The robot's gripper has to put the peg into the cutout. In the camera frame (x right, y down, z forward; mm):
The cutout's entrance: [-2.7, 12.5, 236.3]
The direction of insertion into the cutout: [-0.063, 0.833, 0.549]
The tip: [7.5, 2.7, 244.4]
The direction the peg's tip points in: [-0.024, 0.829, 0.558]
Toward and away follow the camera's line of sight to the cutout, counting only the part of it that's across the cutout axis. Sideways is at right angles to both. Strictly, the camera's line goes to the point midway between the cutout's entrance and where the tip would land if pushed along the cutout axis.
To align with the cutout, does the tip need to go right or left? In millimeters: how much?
Left, 9.3 mm

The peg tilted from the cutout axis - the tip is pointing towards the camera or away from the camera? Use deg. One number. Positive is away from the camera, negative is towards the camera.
1

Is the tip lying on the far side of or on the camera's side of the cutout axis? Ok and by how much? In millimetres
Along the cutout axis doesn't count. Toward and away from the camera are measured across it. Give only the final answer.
Far side, 12.6 mm

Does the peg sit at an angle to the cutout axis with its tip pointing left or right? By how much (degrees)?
Right, 2 degrees
